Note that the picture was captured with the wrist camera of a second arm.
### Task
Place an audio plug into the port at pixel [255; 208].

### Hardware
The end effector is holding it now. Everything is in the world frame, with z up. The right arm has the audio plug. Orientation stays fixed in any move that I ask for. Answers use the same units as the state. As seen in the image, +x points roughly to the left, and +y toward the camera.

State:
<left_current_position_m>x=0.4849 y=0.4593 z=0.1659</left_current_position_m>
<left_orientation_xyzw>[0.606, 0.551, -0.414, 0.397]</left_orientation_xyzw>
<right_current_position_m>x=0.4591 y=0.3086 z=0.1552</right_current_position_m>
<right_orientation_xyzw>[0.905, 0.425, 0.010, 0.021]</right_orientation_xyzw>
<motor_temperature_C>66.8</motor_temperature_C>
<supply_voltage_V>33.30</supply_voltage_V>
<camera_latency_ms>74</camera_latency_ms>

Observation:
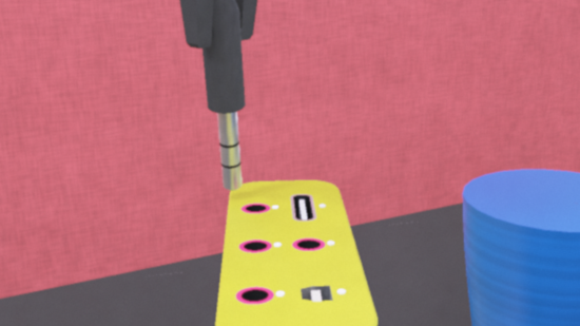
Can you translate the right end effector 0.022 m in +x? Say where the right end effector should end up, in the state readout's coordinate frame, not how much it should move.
x=0.4811 y=0.3086 z=0.1552
